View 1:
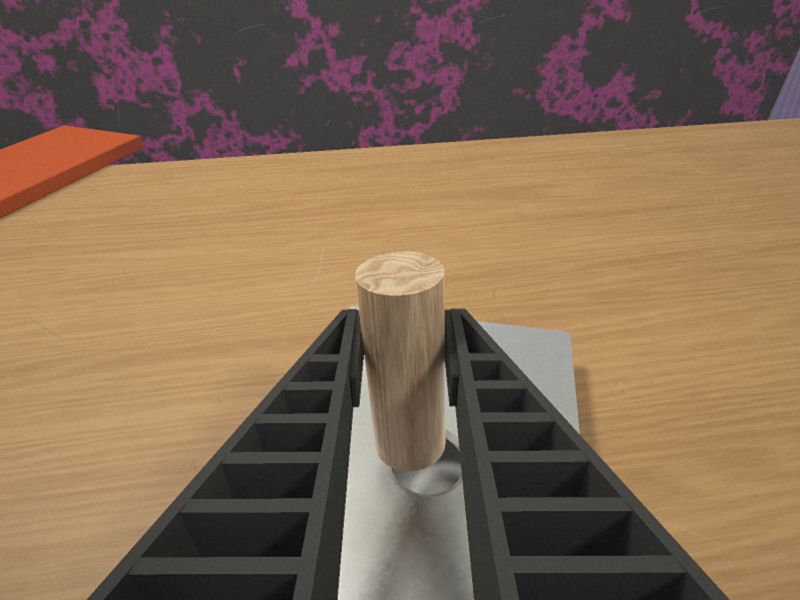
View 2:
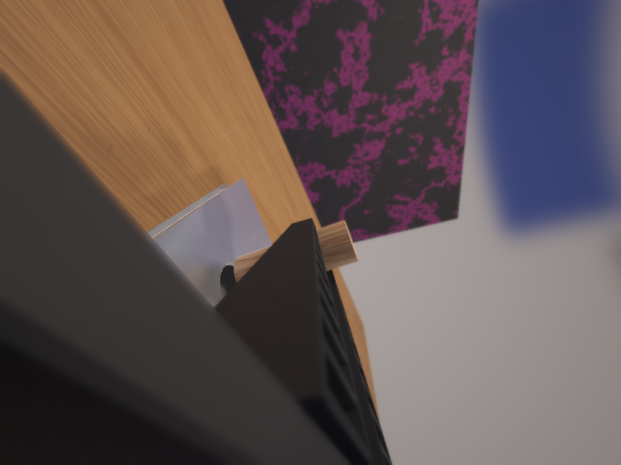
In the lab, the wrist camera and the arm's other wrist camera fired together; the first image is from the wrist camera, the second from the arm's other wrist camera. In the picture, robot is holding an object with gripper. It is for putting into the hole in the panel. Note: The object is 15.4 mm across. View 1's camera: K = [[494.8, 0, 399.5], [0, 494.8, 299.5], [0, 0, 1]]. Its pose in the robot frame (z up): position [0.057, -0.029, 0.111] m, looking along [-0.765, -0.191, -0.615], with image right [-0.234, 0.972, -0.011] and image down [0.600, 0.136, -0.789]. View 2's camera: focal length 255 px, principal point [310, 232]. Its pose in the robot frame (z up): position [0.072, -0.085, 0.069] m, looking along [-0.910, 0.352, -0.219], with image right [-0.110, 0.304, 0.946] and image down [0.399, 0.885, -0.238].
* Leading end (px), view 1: [410, 442]
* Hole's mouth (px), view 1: [427, 458]

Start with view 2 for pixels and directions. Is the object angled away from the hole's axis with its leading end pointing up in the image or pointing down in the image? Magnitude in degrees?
Down, 5 degrees

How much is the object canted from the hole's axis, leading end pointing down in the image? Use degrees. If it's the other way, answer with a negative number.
5
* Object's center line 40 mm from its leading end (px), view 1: [400, 285]
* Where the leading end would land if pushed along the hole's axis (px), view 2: [229, 279]
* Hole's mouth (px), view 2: [234, 285]
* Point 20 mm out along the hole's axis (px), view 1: [429, 400]
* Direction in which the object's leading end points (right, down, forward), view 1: [0.05, 0.84, 0.54]
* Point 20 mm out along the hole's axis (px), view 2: [280, 274]
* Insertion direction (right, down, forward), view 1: [0.01, 0.79, 0.61]
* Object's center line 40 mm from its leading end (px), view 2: [344, 242]

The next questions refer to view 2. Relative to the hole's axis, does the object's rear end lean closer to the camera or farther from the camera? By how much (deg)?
Farther, 2 degrees

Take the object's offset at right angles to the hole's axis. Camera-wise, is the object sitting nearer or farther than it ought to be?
nearer

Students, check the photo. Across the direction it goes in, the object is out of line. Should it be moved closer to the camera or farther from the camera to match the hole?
Farther
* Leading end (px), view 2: [244, 275]
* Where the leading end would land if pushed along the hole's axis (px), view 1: [409, 460]
